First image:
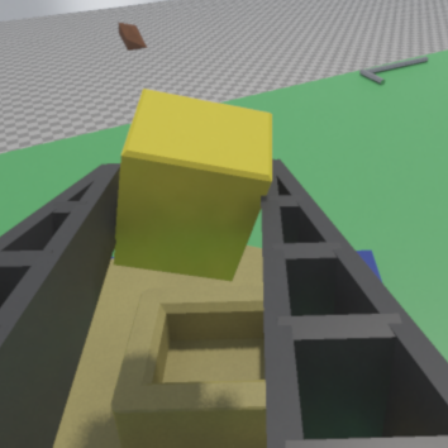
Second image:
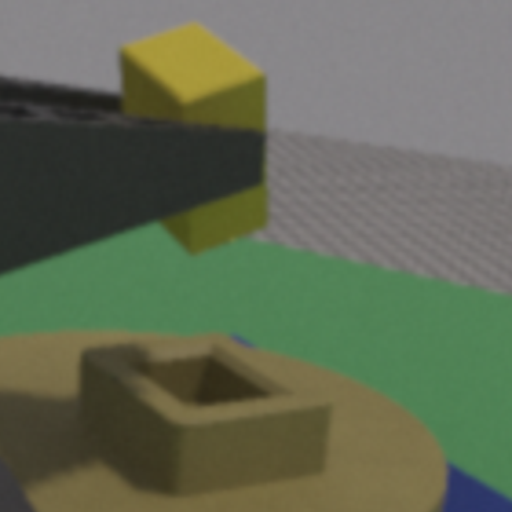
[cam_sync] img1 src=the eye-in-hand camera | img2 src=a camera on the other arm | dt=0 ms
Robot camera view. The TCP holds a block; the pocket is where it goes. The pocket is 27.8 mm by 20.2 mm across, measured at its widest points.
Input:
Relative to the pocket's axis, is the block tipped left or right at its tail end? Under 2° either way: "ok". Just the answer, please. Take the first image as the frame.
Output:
right

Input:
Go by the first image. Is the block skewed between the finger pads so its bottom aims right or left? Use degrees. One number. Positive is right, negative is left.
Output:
-15

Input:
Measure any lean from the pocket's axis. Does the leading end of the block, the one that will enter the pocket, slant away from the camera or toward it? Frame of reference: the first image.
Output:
away

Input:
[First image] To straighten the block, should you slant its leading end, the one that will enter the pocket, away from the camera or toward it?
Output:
toward
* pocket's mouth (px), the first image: [213, 338]
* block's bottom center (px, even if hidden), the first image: [179, 240]
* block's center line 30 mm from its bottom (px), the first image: [200, 148]
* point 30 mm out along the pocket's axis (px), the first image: [205, 245]
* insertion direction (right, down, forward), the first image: [0.02, 0.90, 0.43]
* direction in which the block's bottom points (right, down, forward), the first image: [-0.24, 0.72, 0.65]
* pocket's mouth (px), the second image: [201, 373]
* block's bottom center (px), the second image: [198, 213]
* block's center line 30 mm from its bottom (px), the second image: [190, 80]
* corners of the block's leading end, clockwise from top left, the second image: [135, 199], [203, 174], [263, 229], [192, 256]
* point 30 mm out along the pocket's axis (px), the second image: [213, 230]
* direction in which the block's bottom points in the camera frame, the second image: [0.12, 0.77, 0.63]
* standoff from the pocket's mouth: 32.0 mm
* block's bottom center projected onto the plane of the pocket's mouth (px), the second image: [186, 364]
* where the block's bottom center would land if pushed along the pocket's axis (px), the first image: [191, 340]

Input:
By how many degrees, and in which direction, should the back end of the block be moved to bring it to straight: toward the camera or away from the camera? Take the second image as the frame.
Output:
21°, away from the camera
